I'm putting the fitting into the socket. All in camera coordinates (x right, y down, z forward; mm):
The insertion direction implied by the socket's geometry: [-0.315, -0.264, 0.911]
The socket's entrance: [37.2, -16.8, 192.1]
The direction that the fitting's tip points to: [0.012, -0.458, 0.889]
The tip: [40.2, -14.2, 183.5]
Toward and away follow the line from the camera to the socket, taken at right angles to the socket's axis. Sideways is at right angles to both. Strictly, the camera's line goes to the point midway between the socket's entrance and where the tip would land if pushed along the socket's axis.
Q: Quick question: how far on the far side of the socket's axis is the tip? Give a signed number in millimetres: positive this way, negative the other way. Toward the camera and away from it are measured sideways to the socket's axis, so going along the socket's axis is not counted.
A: 0

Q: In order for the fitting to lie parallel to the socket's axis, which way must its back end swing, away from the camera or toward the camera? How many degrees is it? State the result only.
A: 14° away

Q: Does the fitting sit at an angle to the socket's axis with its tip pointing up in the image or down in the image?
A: Up

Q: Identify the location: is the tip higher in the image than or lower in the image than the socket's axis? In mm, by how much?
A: 0 mm
